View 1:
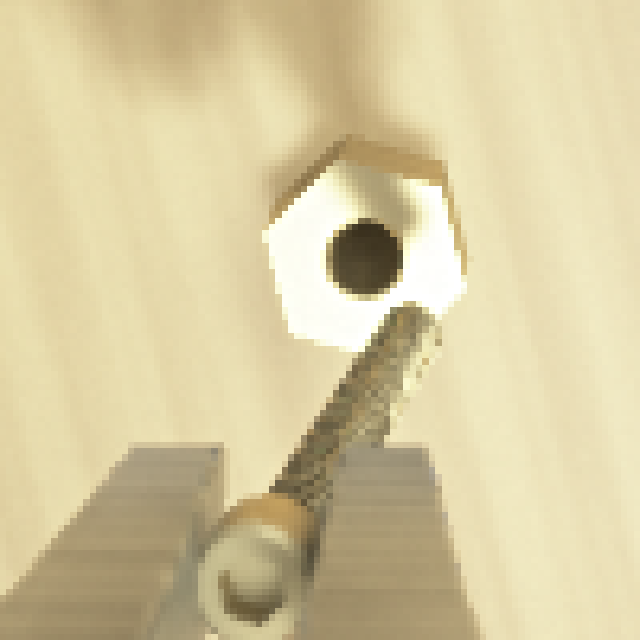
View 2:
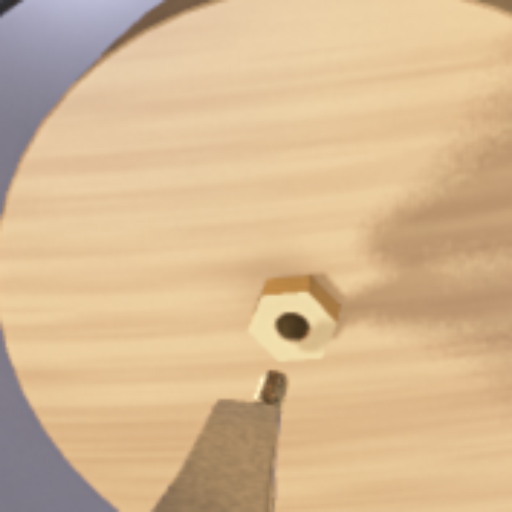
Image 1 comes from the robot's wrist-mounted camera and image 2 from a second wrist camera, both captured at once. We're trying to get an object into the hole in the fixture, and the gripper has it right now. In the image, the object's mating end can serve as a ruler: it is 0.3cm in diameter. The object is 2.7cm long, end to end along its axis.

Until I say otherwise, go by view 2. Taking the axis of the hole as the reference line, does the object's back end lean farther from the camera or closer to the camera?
Closer
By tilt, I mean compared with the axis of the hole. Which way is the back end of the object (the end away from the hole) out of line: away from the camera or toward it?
Toward it
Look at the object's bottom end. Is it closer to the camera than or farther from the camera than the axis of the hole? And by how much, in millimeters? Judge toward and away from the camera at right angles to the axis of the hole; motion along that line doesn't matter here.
2.8 mm farther
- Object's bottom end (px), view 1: [412, 331]
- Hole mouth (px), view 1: [364, 260]
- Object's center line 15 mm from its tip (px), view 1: [331, 461]
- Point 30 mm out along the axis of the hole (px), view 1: [305, 528]
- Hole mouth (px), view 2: [292, 327]
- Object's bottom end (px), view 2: [275, 381]
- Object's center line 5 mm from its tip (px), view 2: [269, 399]
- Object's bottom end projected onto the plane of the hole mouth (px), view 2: [283, 346]
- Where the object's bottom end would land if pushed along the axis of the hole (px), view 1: [420, 276]
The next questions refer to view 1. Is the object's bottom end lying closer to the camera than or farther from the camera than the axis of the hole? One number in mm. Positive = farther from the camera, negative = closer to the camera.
+0.3
